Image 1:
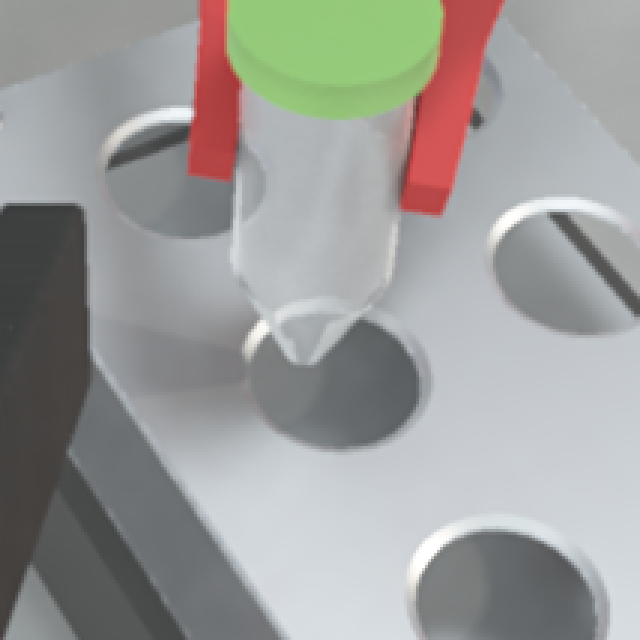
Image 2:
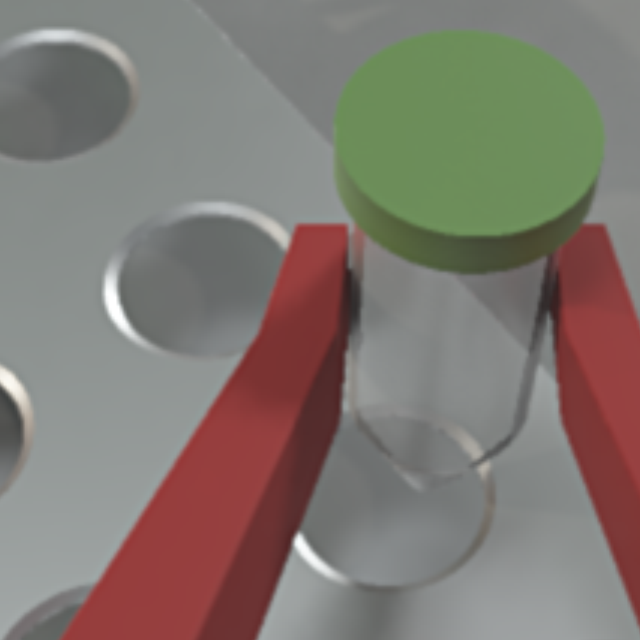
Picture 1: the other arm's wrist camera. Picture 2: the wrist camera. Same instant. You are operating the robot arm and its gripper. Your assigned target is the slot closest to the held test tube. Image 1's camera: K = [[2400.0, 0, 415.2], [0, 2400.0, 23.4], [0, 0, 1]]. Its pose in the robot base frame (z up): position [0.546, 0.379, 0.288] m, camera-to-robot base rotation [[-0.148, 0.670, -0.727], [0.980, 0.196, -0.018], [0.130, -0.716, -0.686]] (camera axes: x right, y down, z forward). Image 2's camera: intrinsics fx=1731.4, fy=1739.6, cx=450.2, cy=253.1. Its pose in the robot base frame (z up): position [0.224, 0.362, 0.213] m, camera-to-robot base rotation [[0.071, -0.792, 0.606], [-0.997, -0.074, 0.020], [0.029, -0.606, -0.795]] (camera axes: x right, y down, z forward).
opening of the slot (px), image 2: [389, 494]
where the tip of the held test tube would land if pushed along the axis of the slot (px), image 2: [428, 492]
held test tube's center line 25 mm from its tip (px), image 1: [315, 231]
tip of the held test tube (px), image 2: [428, 473]
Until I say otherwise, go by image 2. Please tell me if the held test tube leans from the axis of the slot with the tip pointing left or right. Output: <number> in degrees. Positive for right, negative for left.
-2
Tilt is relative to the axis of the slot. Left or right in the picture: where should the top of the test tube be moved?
Left
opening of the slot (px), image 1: [336, 373]
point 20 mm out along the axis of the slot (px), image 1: [351, 282]
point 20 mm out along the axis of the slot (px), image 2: [389, 410]
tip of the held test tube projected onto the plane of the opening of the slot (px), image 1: [300, 370]
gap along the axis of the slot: 4.7 mm
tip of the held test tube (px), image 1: [304, 349]
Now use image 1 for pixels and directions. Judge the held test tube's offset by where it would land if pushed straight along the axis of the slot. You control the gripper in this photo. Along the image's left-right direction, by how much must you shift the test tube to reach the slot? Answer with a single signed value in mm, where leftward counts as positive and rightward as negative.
-5.0 mm
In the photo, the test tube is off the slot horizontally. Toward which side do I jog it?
The right side
